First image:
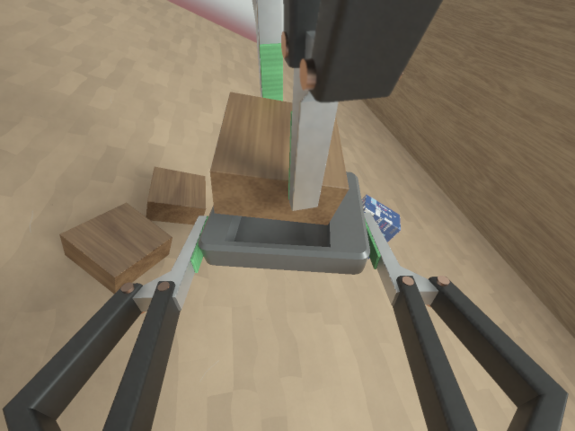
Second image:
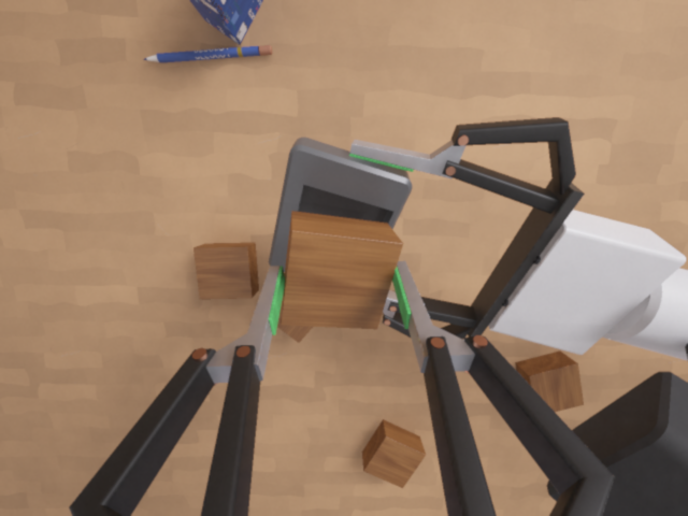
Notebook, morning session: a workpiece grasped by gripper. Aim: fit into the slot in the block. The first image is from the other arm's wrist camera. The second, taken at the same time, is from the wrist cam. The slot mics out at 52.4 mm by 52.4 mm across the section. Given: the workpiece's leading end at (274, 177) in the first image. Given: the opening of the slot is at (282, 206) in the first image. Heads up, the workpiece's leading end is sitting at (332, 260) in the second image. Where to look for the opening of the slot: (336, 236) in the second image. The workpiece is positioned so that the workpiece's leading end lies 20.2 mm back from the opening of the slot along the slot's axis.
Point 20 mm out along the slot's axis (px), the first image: (280, 178)
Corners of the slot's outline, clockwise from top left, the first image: (246, 176), (328, 179), (330, 247), (224, 241)

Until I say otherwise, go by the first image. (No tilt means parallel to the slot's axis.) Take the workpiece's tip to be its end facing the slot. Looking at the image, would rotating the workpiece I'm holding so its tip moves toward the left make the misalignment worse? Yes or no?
Yes
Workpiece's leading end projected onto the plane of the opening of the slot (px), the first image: (277, 206)

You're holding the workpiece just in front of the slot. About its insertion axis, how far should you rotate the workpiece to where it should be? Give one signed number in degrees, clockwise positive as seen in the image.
+6°

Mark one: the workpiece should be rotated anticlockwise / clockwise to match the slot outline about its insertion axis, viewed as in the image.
clockwise
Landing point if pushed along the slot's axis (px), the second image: (335, 239)
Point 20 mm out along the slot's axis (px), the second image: (334, 256)

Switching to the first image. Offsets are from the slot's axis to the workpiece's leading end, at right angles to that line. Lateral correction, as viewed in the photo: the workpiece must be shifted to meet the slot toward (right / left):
Right

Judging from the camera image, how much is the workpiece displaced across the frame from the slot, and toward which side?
2.9 mm toward the left
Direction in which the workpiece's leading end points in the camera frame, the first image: [-0.18, 0.56, 0.81]

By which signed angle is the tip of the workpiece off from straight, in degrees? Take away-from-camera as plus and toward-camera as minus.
+10°

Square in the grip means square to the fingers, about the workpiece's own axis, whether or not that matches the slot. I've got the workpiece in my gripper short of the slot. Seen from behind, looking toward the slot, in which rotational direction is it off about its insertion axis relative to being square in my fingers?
Clockwise

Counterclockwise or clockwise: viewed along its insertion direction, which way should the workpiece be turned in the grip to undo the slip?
It should be turned counterclockwise in the grip.

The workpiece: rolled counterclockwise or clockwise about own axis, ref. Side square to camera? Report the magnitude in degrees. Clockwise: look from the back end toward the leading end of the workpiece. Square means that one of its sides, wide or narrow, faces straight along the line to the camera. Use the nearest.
Counterclockwise, 6°
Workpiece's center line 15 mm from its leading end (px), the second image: (336, 274)
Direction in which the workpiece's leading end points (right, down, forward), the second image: [-0.16, -0.46, 0.87]

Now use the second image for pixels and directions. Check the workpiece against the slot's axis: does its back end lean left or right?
Right

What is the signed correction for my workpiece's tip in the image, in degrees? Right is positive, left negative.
10°
